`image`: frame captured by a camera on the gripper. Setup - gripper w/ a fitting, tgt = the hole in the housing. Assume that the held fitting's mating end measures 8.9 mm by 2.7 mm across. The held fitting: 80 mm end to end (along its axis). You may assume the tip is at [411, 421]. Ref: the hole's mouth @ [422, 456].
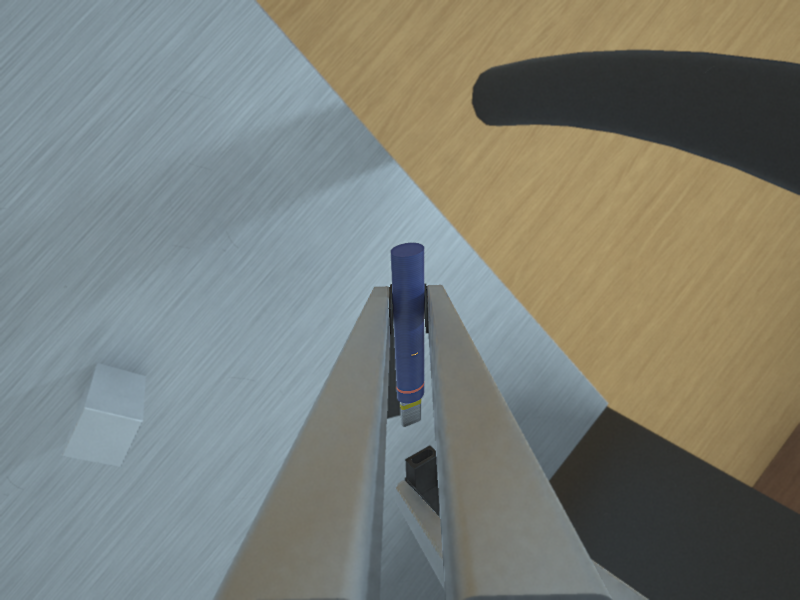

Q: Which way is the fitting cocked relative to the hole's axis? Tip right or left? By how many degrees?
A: Left, 1°
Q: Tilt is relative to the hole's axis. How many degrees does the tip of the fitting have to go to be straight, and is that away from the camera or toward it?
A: 6°, toward the camera
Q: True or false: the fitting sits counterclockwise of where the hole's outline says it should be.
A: False.
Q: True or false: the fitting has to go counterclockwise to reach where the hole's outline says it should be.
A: True.
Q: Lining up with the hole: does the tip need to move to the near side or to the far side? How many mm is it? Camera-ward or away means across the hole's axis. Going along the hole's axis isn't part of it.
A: Near side, 6.2 mm
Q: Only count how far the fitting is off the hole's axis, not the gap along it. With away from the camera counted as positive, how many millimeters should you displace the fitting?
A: -6.2 mm
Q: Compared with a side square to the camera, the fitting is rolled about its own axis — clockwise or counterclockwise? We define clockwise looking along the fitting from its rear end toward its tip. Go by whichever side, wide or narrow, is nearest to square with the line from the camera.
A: Counterclockwise
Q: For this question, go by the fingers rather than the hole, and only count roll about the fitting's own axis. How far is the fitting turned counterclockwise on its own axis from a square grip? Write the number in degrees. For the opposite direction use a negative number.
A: 26
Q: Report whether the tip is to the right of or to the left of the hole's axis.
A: Left
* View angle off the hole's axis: 42°
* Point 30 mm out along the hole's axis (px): [421, 400]
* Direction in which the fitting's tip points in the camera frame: [0.02, 0.81, 0.59]
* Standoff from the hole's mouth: 13.1 mm
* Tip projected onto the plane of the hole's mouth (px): [412, 445]
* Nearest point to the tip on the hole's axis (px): [421, 432]
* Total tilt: 6°
